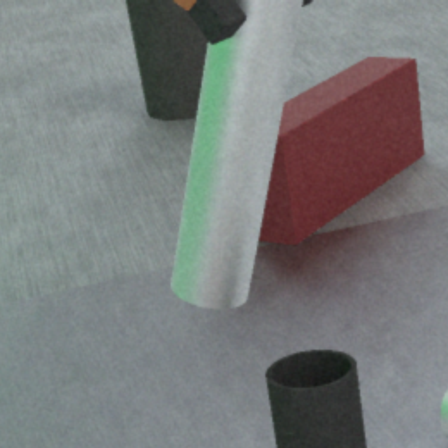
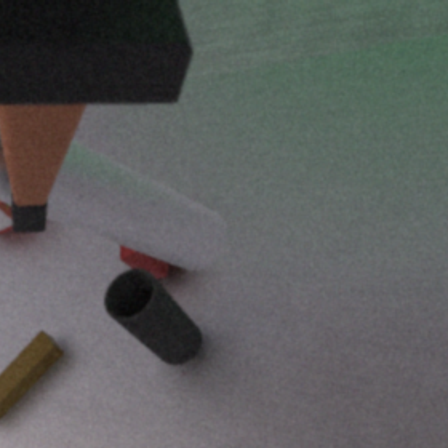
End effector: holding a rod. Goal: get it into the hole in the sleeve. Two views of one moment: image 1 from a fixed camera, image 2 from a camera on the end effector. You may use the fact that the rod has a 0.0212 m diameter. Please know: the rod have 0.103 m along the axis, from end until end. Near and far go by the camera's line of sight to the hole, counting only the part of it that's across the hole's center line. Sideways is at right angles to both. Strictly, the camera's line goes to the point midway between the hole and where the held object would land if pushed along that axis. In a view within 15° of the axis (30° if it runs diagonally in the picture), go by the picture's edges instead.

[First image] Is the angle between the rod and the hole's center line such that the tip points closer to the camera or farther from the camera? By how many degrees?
6° farther
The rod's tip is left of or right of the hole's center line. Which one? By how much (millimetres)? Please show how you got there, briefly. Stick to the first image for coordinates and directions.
Tip at [209, 290], hole at [311, 369]
Gap along the axis ≈ 15.8 mm
Pushed straight in, it lands at [218, 342]
Its miss has a component of 87.5 px left
Scale that way ≈ 3.68 px/mm
Offset = 87.5 / 3.68 = 23.8 mm
So: 23.8 mm left
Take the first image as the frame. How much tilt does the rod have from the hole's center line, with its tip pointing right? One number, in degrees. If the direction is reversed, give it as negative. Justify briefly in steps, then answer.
Tip at [209, 290]
50 mm back along its center line: [238, 119]
If it were straight, that would be at [179, 112]
The difference has a component of 57.5 px right
At about 3.89 px/mm, that's 57.5 / 3.89 = 14.8 mm
Its back end leans asin(14.8 / 50) = 17° that way, so its tip points left
So: -17
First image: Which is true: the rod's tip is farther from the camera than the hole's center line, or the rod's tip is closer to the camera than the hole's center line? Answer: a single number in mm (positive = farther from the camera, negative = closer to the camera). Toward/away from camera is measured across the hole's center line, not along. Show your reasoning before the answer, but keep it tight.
The first image: tip at [209, 290], hole at [311, 369]
The second image: tip at [200, 241], hole at [129, 294]
Let g be the gap along the axis, d the offset away from the first image's camera, and s the offset to the right in the first image
s ≈ -23.8 mm
In the first image it looks 25.4 mm out along the axis: 0.9 g + 0.43 d + 0.01 s = 25.4
In the second image it looks -4.8 mm out along the axis: 0.61 g - 0.75 d - 0.23 s = -4.8
Solving: g = 15.8 mm, d = 26.6 mm
So: 26.6
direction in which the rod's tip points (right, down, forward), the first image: [-0.22, 0.84, 0.50]
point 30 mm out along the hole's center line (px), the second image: [95, 260]
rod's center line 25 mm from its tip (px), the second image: [158, 222]
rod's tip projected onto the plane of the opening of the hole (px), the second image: [213, 262]
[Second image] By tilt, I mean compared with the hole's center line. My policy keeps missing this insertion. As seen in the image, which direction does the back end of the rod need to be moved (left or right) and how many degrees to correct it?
Right, 18 degrees
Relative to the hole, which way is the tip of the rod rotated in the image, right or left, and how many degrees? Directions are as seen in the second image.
Right, 18 degrees
